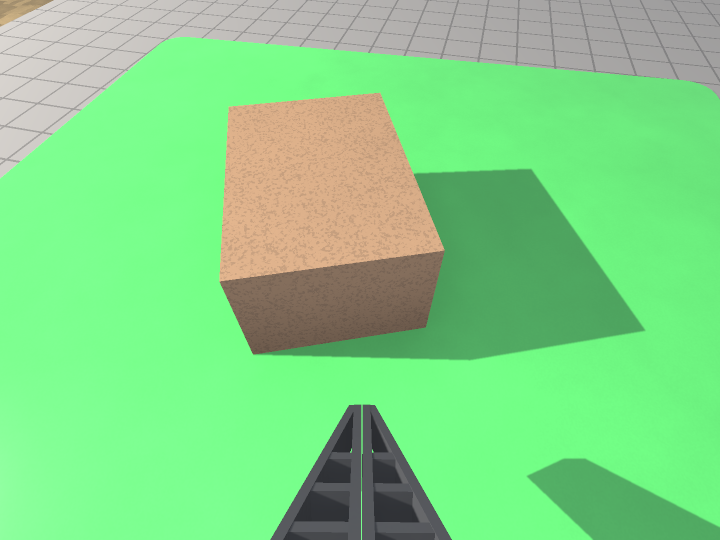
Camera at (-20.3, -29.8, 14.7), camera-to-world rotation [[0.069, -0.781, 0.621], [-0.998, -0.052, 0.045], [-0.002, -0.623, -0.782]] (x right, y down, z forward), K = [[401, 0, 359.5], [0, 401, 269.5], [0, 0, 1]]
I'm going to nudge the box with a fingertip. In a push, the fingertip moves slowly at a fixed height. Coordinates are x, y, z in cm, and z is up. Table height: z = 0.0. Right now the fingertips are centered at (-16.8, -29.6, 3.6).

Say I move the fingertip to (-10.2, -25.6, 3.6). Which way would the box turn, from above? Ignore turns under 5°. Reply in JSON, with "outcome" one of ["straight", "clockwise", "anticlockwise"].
{"outcome": "clockwise"}
